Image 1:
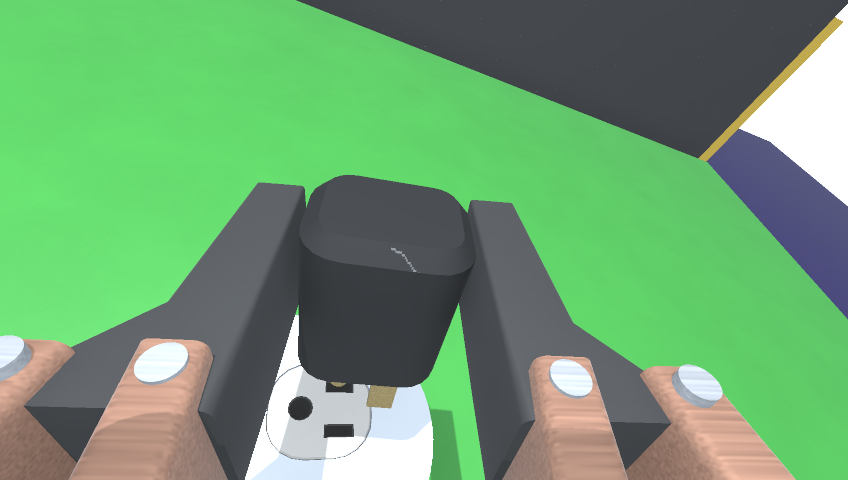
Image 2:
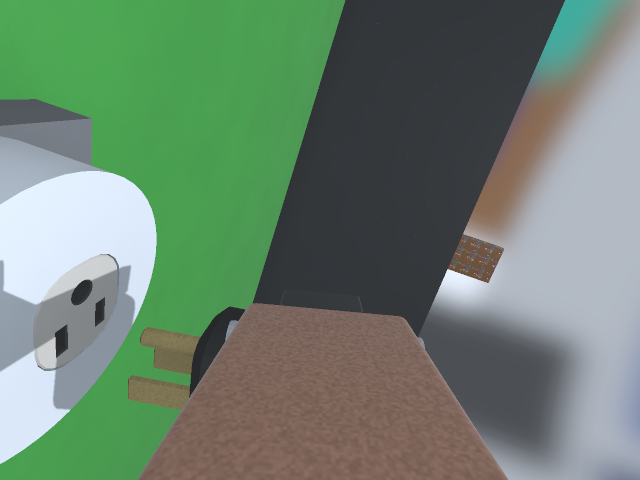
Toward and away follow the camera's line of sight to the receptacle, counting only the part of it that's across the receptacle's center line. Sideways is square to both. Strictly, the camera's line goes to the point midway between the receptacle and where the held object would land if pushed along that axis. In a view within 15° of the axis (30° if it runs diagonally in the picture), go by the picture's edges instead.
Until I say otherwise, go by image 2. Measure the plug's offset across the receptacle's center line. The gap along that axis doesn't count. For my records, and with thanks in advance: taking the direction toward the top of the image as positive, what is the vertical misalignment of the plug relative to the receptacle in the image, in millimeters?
-4.9 mm
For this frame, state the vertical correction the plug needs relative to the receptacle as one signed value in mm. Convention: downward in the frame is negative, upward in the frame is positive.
+4.9 mm
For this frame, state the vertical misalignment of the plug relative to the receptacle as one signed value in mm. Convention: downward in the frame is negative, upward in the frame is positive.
-4.9 mm
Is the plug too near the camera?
No
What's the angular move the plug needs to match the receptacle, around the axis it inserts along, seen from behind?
7.5 degrees counterclockwise
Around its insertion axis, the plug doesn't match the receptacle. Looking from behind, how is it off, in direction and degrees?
Clockwise by 7.5°
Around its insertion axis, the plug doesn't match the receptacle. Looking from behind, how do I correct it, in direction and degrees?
Counter-clockwise by 7.5°
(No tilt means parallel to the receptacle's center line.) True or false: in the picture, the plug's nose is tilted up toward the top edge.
False
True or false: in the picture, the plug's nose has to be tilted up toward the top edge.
True
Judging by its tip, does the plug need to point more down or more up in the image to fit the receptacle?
up
